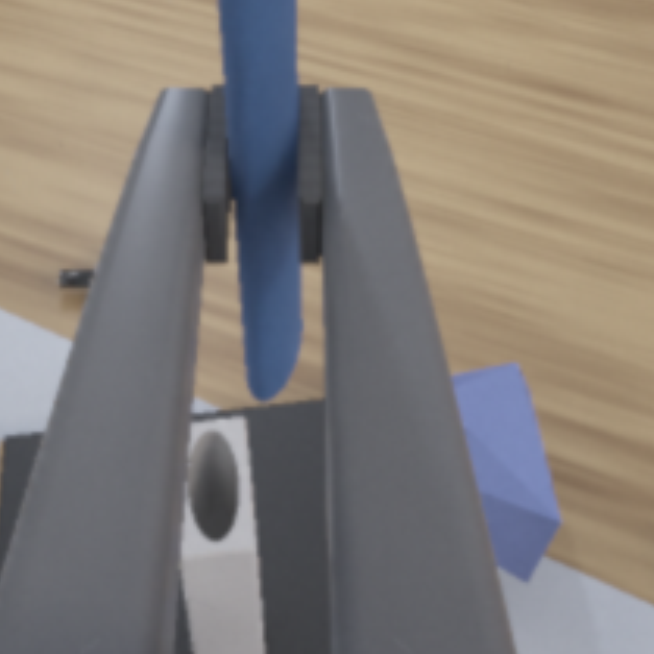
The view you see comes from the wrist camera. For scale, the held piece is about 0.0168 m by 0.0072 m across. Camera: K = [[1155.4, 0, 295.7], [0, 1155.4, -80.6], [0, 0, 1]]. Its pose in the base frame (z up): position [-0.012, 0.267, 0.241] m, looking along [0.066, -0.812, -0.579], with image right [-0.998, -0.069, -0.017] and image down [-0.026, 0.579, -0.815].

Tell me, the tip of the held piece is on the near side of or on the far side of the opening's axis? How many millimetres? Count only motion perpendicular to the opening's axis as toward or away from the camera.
1.9 mm to the far side
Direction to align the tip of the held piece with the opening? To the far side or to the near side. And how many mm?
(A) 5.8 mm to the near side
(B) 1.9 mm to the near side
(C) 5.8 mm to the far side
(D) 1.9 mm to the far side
B
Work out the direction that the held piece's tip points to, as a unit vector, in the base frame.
[0.00, -0.04, -1.00]
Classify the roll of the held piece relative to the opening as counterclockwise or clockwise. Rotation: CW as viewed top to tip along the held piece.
clockwise
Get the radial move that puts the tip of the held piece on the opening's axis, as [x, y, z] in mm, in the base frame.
[9.7, 3.6, 0.0]
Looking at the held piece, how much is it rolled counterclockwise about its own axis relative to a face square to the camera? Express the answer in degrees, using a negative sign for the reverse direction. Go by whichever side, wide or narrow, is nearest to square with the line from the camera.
-15
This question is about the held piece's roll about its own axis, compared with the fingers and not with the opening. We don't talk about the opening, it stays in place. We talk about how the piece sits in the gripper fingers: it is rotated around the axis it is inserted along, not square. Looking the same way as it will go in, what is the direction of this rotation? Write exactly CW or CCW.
CW
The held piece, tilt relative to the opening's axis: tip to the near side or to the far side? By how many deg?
2° to the far side
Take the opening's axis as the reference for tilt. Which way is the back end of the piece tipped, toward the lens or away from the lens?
Toward the lens
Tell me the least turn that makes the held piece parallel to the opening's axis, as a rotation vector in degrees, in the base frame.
[2, 0, 0]
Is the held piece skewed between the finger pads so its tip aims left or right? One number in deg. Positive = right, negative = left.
1
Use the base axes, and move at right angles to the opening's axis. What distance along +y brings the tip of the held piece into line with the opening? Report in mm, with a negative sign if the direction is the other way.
3.6
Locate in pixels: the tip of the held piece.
[274, 345]
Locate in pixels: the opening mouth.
[213, 483]
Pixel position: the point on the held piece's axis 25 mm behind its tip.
[269, 230]
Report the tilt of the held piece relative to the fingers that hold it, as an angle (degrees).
87
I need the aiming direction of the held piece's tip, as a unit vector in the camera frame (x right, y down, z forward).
[0.01, 0.79, 0.61]
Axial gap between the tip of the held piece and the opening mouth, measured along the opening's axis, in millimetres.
30.0 mm
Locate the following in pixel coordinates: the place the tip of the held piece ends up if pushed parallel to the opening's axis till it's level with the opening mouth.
[279, 464]
